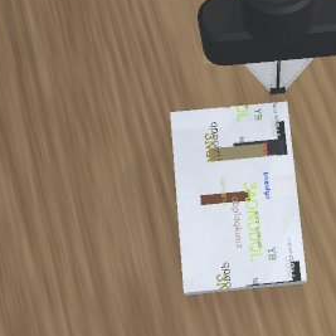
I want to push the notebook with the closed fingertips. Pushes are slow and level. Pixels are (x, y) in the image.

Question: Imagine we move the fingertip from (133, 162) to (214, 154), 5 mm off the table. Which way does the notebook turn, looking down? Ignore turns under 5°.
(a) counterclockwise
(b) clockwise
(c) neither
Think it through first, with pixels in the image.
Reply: In the image, it goes mostly right.
The center of mass is at (237, 196).
The push's line passes above the center of mass.
Pushing right, above the center of mass, turns it clockwise.
Answer: b
